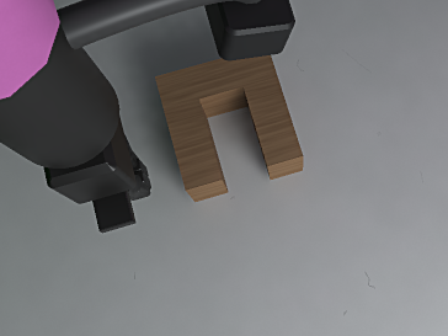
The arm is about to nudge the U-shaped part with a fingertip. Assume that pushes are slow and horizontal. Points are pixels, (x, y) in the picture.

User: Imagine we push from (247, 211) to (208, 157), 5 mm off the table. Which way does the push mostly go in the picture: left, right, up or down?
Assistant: up

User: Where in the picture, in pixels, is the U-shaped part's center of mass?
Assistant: (229, 119)

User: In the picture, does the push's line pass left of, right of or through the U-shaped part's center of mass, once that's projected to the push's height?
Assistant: Left of it

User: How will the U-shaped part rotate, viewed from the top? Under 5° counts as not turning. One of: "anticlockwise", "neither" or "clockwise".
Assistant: clockwise
